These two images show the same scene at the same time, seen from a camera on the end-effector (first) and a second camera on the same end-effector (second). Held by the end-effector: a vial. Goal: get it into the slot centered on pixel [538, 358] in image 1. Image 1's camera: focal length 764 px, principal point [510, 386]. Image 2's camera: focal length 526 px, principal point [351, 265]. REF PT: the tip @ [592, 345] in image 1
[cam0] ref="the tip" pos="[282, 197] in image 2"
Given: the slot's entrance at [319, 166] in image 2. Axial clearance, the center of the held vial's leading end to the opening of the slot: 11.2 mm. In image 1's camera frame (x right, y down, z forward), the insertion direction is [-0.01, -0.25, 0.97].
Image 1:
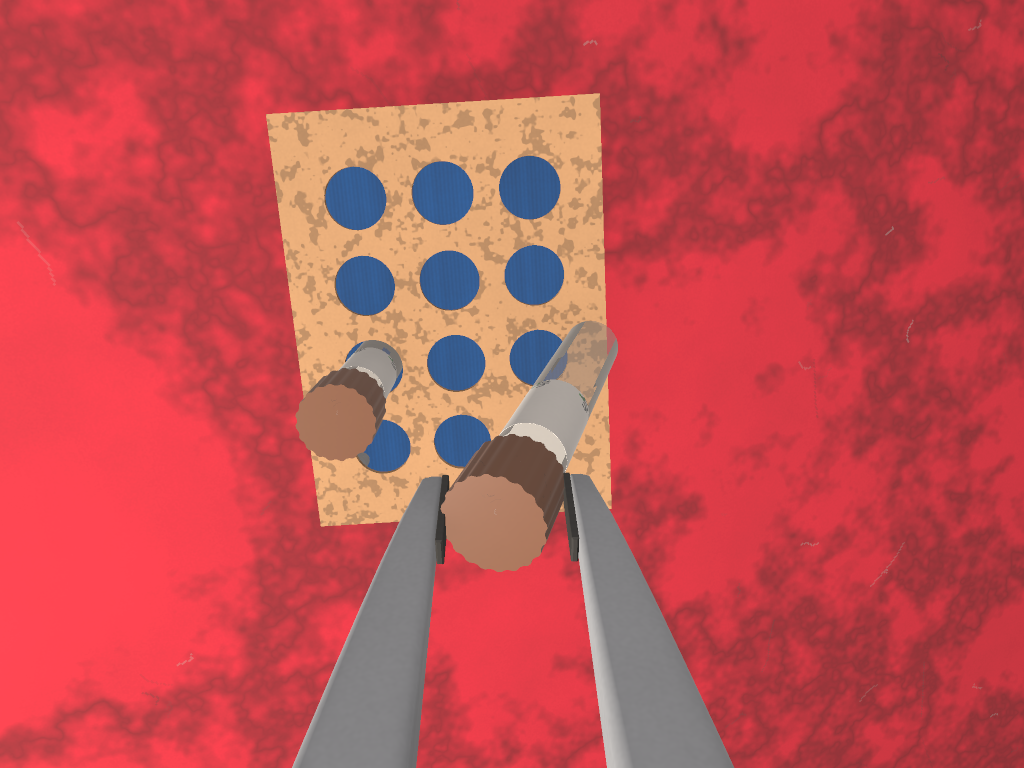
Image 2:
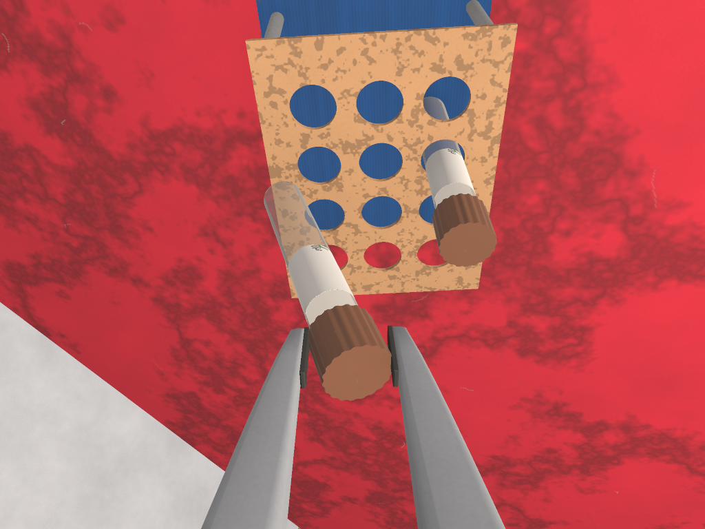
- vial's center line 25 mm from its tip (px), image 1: [573, 379]
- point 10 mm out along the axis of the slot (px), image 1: [540, 367]
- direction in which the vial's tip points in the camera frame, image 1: [0.26, -0.35, 0.90]
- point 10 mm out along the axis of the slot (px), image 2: [318, 181]
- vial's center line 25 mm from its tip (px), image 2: [297, 233]
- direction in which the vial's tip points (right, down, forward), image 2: [-0.30, -0.54, 0.79]
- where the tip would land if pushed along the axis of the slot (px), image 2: [284, 180]
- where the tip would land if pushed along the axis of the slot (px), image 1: [587, 336]
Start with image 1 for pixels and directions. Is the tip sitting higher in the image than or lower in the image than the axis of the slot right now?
higher
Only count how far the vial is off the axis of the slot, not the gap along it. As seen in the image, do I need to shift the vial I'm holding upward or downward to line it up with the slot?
downward
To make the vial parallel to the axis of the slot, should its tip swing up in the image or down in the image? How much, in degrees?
7° down
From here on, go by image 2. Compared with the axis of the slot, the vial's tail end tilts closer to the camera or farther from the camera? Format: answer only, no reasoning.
closer
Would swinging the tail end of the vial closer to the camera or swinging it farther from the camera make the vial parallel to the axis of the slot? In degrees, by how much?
9° farther
